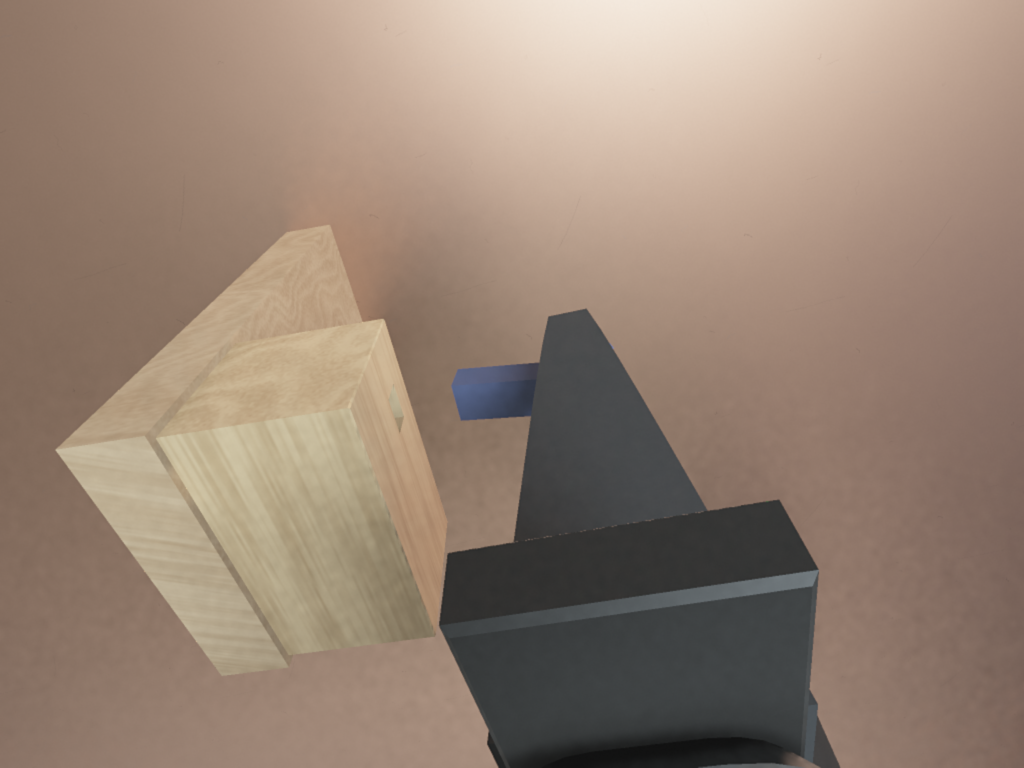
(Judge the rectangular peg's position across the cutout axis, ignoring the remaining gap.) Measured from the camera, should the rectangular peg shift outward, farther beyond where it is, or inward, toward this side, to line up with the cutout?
Outward
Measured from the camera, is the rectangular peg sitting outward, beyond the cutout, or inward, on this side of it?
Inward
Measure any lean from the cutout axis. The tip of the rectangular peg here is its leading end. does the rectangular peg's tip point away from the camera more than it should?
yes
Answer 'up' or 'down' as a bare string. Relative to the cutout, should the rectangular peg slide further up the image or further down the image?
down
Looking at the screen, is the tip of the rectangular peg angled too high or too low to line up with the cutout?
Too high
